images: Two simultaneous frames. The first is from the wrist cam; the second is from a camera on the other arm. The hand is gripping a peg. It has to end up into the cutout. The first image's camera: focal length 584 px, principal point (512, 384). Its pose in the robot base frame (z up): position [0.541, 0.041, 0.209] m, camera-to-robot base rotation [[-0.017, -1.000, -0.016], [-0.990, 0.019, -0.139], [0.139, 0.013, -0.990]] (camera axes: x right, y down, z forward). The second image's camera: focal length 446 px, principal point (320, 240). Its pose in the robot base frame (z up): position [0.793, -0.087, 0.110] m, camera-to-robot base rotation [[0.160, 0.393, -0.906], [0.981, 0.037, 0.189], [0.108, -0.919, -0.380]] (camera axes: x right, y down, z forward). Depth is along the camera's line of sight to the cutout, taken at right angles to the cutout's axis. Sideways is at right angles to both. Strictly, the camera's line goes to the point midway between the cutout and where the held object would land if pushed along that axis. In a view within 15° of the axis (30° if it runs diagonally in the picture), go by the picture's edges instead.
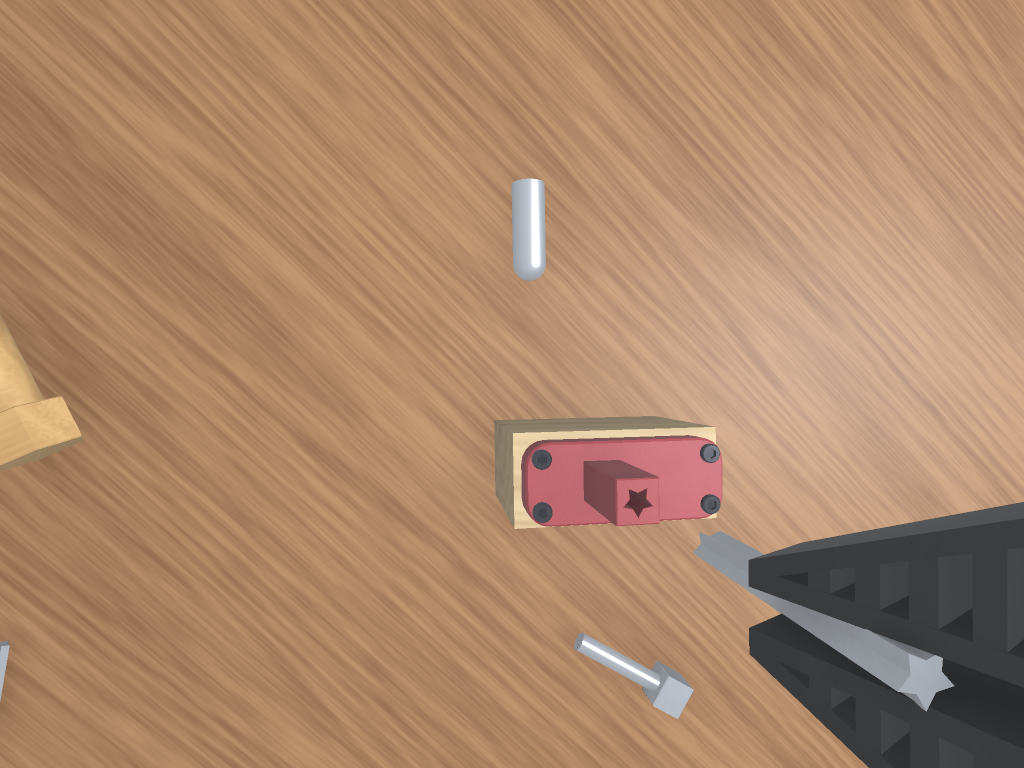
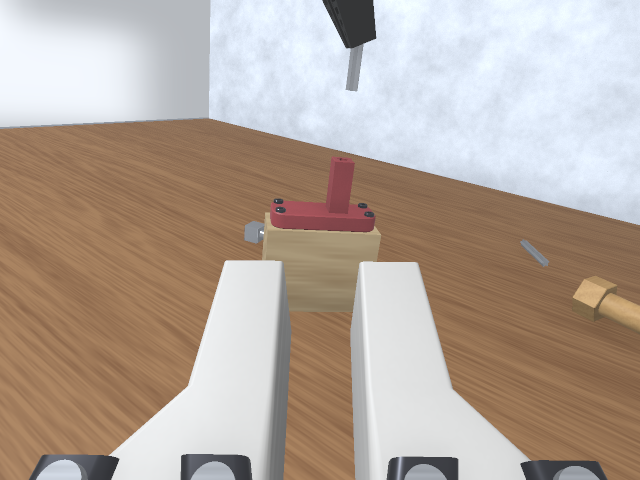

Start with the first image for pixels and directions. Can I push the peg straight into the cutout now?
Yes. It's lined up and straight, so slide it straight in.
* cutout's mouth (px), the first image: (638, 501)
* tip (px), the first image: (709, 546)
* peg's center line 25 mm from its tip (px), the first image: (778, 588)
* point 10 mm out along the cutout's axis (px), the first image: (651, 509)
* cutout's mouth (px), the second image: (343, 159)
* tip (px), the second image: (351, 90)
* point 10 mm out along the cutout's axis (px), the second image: (345, 144)
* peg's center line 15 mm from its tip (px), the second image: (355, 65)
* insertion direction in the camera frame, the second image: [-0.11, 0.92, 0.38]
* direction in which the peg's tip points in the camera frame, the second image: [-0.11, 0.92, 0.38]
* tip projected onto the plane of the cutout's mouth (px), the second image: (343, 159)
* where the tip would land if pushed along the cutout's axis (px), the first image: (637, 502)
